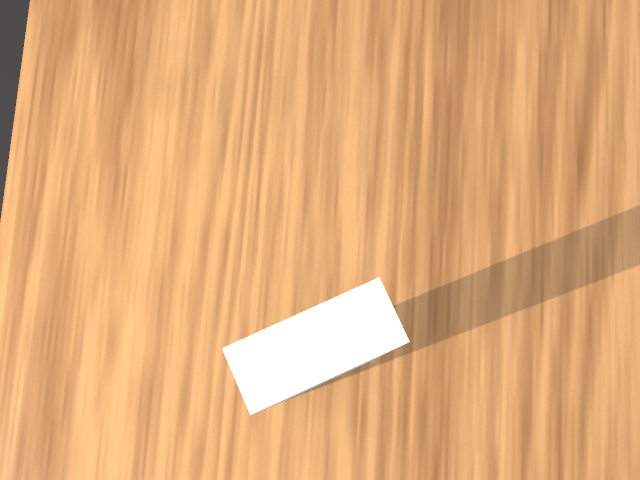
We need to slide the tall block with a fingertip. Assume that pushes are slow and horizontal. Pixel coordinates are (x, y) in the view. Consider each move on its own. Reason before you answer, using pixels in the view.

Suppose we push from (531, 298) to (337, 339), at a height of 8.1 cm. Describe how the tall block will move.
Center of mass: (317, 355)
The push is 8.1 cm up, and the edge of the base is 1.9 cm past the center of mass.
Tipping takes table friction over about 0.2, and most tables have more.
Answer: It starts to tip over.

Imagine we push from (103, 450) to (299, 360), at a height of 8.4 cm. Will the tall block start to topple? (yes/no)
Center of mass: (317, 355)
The push is 8.4 cm up, and the edge of the base is 1.9 cm past the center of mass.
Tipping takes table friction over about 0.2, and most tables have more.
Answer: yes
